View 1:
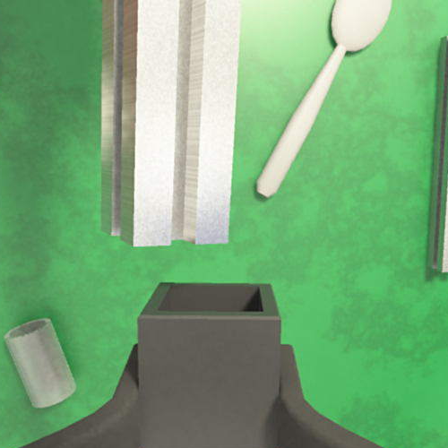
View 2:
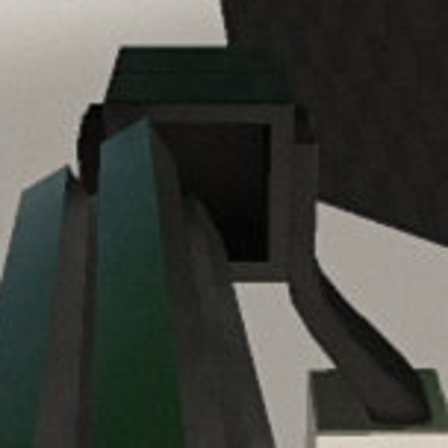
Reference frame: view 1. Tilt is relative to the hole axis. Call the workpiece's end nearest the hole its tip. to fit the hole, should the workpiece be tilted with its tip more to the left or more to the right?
right
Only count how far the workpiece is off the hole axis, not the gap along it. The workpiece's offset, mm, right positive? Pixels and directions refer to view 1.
-7.9 mm
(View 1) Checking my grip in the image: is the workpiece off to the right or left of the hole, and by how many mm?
Left, 7.9 mm
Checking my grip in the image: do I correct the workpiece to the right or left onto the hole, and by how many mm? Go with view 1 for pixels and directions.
Right, 7.9 mm
